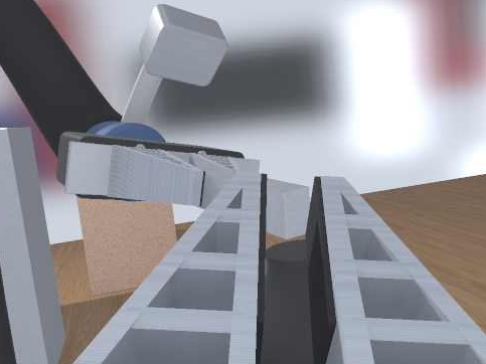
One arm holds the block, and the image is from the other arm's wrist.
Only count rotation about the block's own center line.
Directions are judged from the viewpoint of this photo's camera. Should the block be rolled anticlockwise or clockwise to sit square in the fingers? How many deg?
13 deg clockwise

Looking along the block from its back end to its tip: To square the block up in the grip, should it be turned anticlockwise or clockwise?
anticlockwise

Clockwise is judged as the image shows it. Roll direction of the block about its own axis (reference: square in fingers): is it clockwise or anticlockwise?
anticlockwise

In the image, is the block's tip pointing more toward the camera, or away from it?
toward

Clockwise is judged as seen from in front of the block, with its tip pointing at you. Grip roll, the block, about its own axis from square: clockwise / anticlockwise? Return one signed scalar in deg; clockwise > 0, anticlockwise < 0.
-13
